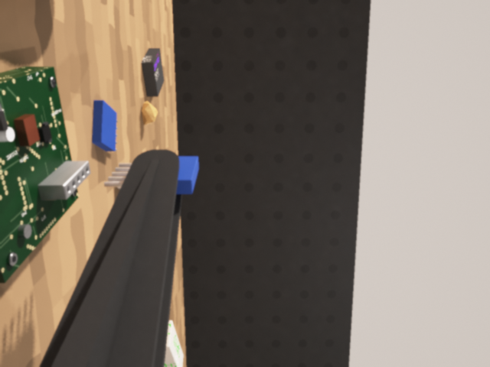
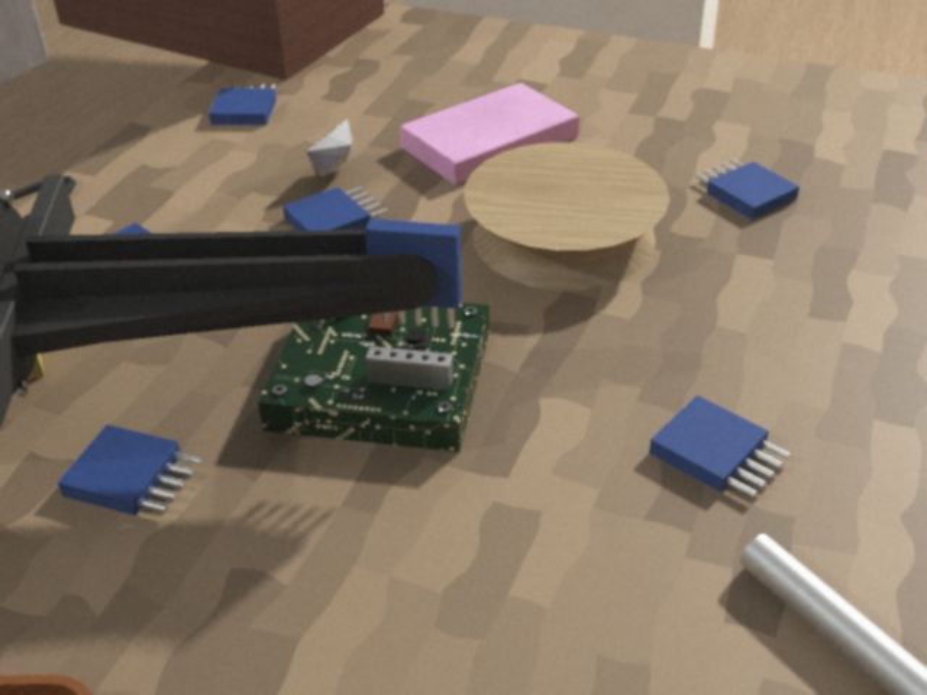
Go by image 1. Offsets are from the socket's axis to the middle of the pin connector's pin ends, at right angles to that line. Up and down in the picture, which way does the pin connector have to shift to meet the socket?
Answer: Down

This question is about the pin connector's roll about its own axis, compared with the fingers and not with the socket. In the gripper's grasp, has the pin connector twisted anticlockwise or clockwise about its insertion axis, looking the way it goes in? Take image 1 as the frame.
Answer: Clockwise

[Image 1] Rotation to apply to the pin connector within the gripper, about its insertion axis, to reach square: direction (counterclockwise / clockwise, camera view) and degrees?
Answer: counterclockwise, 14.1°

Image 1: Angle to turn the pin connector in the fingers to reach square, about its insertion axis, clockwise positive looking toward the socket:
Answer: -14.1°

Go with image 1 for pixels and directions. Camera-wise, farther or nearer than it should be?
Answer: Farther

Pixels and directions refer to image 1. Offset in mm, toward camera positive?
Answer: -3.1 mm

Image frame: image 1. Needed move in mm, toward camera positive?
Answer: 3.1 mm
